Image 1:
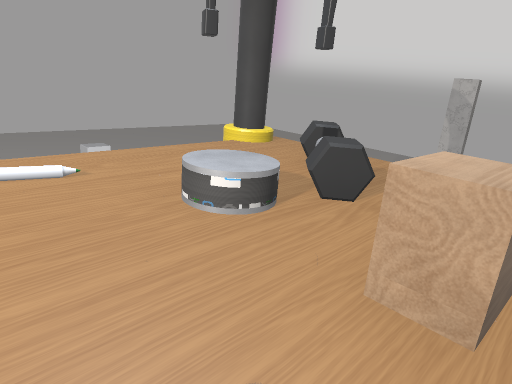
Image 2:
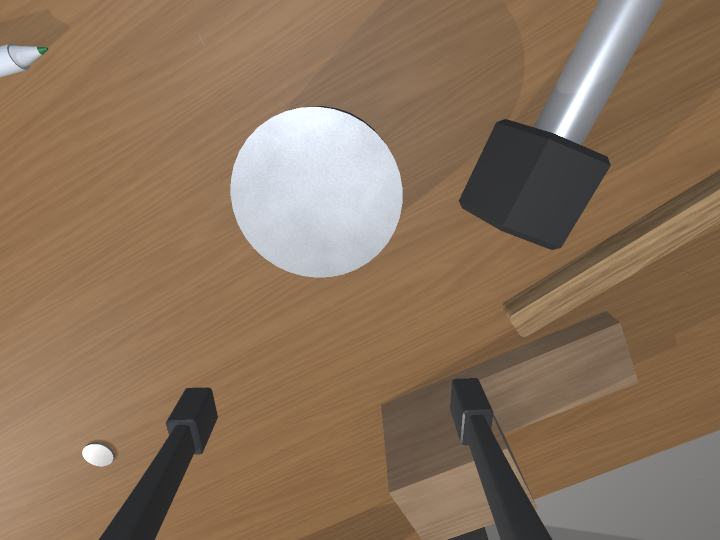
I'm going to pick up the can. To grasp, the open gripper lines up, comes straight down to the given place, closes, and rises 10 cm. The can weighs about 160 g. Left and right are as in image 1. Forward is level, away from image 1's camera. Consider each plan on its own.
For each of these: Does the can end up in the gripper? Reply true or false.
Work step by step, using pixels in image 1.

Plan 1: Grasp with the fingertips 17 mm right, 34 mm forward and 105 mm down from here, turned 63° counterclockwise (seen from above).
Open fingertips: (271, 189) and (280, 167)
Their height above the table: 24 mm
Way in: clear.
The fingers overlap it by 11 mm from their tips.
They only catch its edge, so the first finger pushes it aside.
Answer: false

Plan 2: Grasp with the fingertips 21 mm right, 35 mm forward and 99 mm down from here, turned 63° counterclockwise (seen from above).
Open fingertips: (277, 182) and (284, 162)
Their height above the table: 29 mm
Way in: clear.
The fingers overlap it by 6 mm from their tips.
They meet a corner or a slope.
That's too steep for friction to hold.
Answer: false
